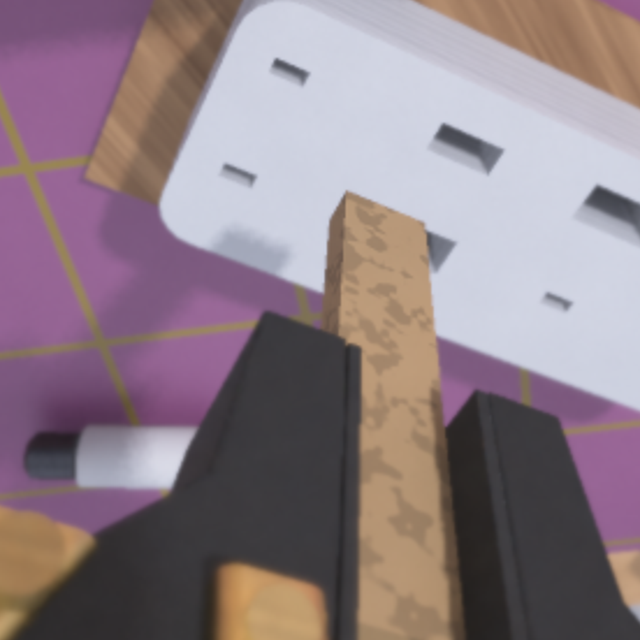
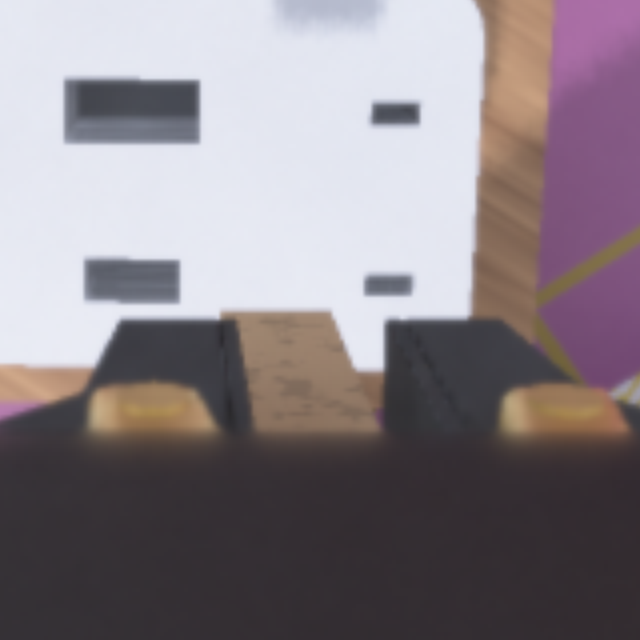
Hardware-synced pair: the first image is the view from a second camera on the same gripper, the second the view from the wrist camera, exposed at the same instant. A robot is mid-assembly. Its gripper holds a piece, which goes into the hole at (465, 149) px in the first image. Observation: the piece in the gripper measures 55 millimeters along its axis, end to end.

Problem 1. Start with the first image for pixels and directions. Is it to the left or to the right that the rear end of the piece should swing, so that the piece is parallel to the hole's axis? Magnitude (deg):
1.1° right
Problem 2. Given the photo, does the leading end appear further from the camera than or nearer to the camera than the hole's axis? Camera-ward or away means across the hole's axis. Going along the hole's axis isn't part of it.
Nearer
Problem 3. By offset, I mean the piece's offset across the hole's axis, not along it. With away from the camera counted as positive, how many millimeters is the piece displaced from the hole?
-8 mm
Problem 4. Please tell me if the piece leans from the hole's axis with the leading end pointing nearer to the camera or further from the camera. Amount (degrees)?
0.9° further
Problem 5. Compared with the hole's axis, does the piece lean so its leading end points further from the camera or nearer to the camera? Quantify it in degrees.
0.9° further
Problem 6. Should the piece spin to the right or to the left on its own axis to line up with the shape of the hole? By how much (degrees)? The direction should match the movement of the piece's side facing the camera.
0.5° right
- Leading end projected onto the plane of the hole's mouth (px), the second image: (263, 268)
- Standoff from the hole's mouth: 28 mm
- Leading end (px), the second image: (275, 335)
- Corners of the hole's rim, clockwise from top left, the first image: (442, 122), (505, 149), (487, 175), (426, 149)
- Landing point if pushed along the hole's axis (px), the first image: (372, 120)
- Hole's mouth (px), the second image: (131, 281)
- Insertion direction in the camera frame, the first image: [-0.02, -0.50, 0.87]
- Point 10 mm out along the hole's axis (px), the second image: (127, 303)
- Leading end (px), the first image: (377, 221)
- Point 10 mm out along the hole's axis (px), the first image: (473, 182)
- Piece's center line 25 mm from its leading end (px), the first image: (378, 357)
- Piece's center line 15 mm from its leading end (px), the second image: (287, 382)
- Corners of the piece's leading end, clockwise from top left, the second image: (220, 310), (331, 310), (329, 359), (219, 359)
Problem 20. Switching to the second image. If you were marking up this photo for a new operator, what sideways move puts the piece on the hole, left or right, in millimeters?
Left, 16 mm
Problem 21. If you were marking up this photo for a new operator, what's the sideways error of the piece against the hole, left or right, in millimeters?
Right, 16 mm
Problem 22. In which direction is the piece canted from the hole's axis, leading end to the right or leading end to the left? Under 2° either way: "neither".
neither
